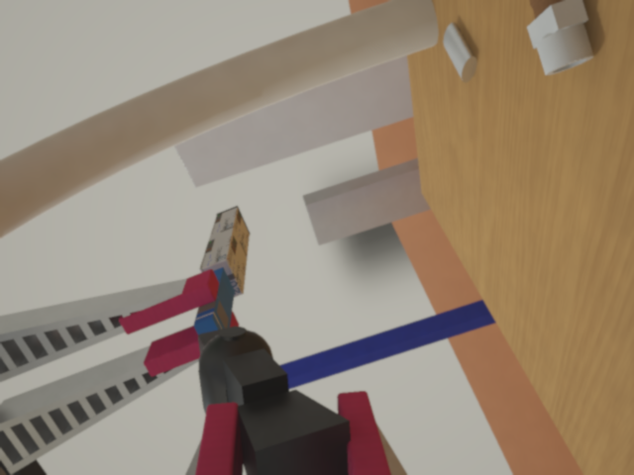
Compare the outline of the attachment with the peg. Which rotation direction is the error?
Clockwise
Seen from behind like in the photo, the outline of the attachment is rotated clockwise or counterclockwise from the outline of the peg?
clockwise
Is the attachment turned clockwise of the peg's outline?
Yes.
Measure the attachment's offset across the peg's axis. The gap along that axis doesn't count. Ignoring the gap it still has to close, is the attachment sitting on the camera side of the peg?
Yes
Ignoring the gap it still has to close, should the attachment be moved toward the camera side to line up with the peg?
No
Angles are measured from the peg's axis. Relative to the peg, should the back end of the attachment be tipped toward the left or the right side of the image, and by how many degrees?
Toward the left side, 17 degrees
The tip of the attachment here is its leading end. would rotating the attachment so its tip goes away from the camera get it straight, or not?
no
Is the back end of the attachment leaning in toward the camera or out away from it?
toward
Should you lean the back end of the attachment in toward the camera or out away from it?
away
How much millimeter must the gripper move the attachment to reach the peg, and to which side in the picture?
5 mm to the left
